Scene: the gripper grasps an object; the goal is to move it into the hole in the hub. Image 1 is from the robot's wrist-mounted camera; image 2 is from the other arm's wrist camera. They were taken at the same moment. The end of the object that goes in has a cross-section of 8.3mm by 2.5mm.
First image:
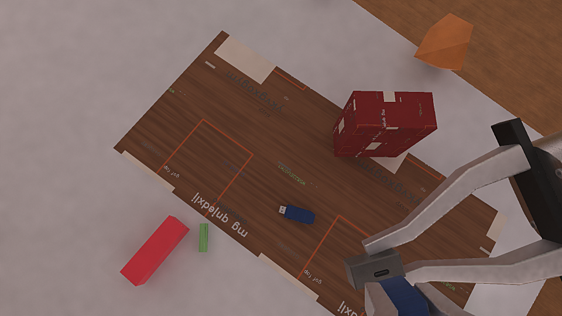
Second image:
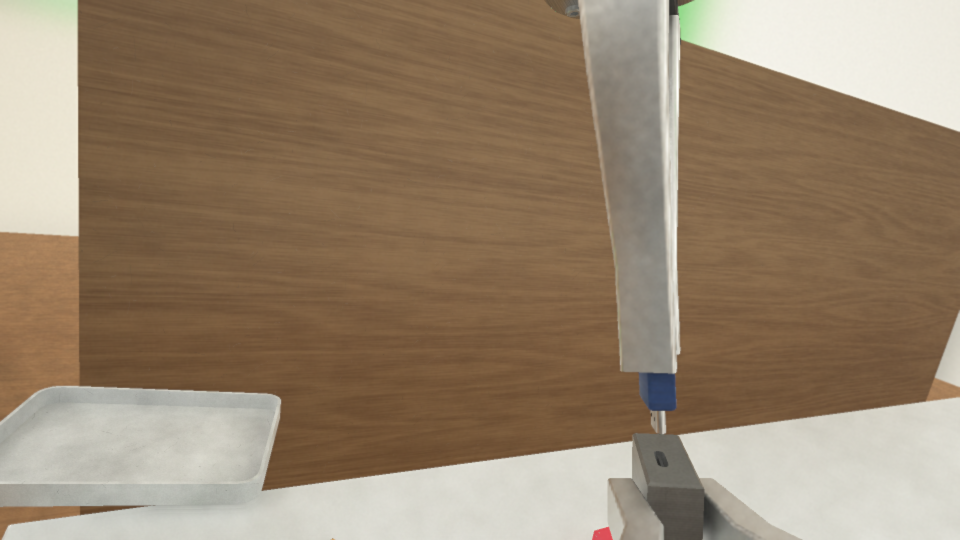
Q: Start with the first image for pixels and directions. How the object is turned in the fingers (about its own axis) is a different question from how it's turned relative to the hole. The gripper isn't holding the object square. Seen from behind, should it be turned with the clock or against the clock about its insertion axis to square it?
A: It should be turned with the clock.
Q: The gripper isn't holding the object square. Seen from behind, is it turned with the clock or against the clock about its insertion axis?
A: It's turned against the clock.
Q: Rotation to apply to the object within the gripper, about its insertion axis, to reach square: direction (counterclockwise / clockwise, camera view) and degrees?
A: clockwise, 16°
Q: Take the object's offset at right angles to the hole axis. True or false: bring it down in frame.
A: False
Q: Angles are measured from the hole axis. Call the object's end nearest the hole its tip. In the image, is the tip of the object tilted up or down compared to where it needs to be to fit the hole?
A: up
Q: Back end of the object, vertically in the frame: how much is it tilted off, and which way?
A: 4°, down
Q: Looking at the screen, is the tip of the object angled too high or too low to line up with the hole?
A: Too high
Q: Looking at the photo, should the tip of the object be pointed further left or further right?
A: It should be pointed further left.
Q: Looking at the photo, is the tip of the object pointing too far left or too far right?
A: It's pointing too far right.
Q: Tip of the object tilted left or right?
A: Right
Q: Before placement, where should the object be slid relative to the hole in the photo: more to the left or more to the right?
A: It should be slid more to the right.
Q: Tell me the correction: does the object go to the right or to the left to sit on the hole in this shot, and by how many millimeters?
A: To the right, 1.0 millimeters
